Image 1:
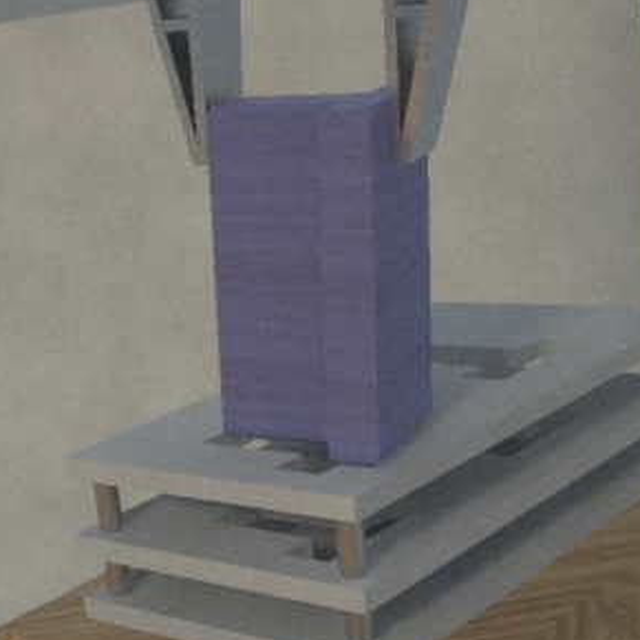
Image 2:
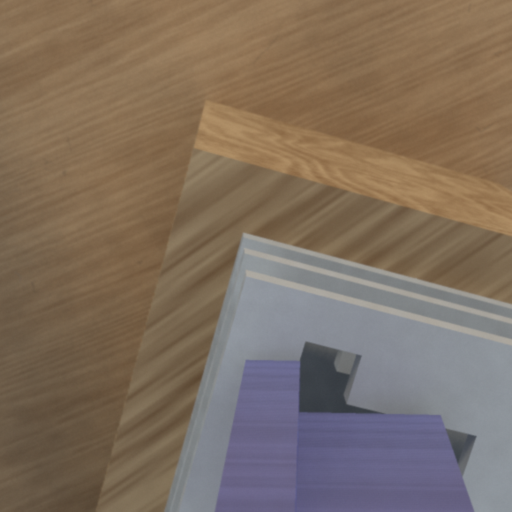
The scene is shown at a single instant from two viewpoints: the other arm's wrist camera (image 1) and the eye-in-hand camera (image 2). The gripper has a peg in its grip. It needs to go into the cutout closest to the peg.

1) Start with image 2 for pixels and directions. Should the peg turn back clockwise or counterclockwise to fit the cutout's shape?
clockwise
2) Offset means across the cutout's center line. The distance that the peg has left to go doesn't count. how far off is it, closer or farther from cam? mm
closer, 3 mm
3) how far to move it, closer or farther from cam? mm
farther, 3 mm
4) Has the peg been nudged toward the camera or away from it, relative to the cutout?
Toward it
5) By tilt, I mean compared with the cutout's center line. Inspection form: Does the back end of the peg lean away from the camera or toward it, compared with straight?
The back end leans 3° toward the camera.
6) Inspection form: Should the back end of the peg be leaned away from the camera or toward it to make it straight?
The back end should be leaned 3° away from the camera.
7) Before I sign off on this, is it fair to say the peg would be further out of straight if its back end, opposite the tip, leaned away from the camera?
No
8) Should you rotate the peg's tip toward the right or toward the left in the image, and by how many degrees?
Toward the left, 4°
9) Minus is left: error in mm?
-5 mm
